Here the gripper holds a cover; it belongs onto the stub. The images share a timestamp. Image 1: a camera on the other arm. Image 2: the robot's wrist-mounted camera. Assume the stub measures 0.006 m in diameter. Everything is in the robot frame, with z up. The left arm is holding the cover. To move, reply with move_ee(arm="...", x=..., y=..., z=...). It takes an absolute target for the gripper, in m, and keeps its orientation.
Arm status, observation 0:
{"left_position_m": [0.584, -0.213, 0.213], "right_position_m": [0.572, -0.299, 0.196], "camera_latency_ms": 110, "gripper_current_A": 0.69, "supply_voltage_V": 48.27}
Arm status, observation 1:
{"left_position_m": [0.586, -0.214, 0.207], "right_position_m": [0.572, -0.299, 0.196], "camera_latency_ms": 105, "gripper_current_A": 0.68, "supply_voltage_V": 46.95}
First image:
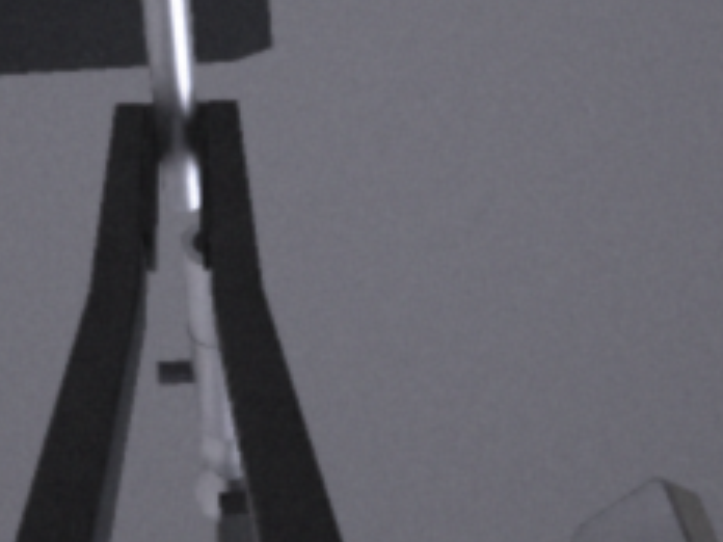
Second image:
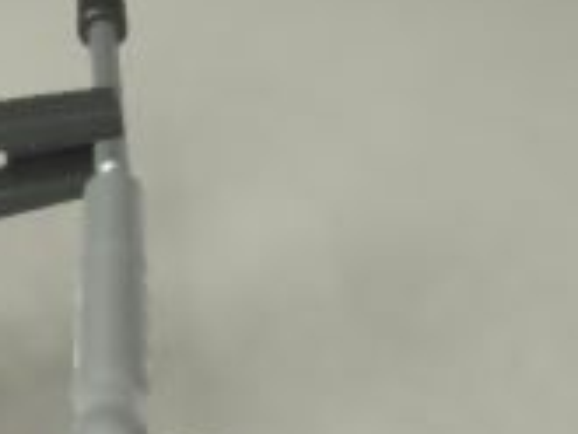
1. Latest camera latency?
105 ms
